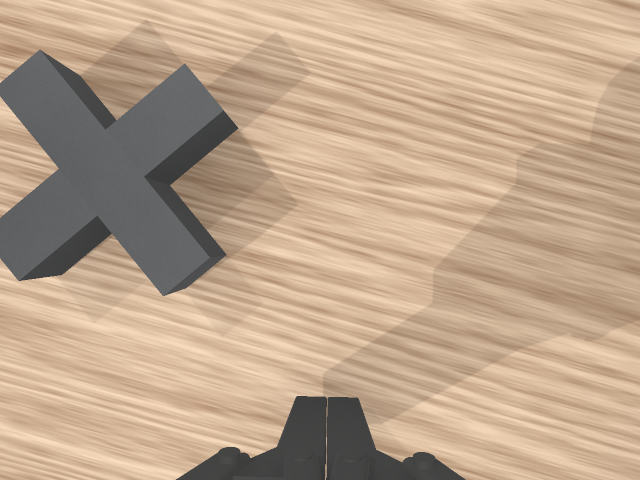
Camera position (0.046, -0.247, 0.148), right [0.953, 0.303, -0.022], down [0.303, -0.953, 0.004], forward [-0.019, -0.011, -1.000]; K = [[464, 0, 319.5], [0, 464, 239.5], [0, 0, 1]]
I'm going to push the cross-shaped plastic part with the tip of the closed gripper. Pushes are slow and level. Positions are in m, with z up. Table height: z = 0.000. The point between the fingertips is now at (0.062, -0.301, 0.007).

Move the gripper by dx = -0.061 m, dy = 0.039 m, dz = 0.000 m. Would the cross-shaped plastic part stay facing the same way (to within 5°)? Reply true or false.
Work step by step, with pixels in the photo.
The push goes from (326, 423) to (174, 240).
In the photo, it goes mostly up.
The center of mass is at (118, 177). Projected to the push's height, it's at (123, 178).
The push's line passes through the center of mass.
Pushing up, through the center of mass, slides it with almost no turn.
Answer: true

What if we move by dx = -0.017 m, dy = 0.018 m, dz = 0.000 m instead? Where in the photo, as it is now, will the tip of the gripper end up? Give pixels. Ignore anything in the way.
(290, 350)
